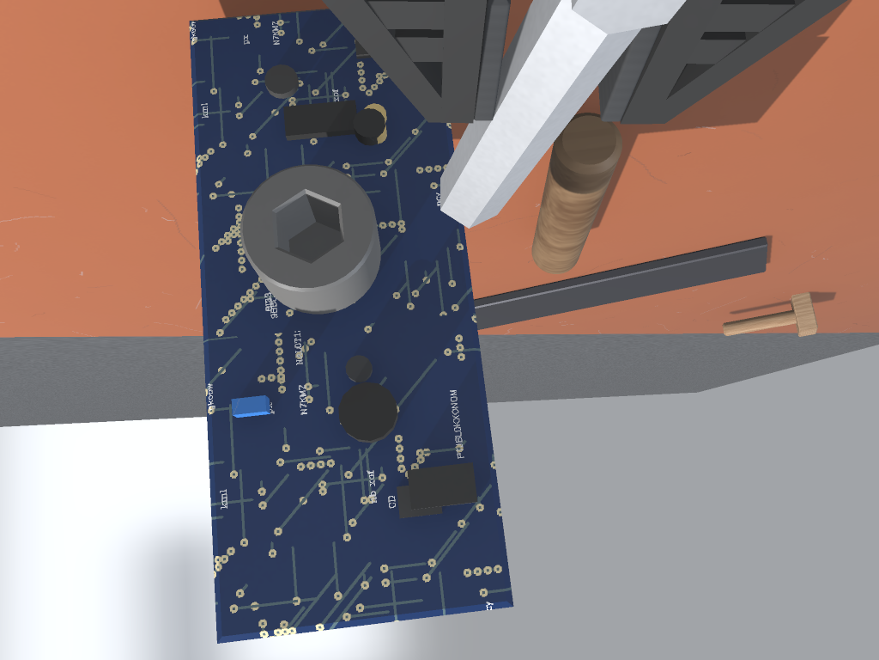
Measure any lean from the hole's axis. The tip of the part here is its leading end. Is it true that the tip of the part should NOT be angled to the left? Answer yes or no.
yes
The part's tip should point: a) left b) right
b
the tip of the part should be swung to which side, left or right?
right
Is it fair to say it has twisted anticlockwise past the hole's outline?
No
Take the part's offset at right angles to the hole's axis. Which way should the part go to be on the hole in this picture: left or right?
left
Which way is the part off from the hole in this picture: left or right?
right
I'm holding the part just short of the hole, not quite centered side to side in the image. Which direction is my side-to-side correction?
Leftward.
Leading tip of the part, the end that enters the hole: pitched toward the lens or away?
Away
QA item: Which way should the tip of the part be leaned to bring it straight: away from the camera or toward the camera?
The tip should be leaned 2° toward the camera.
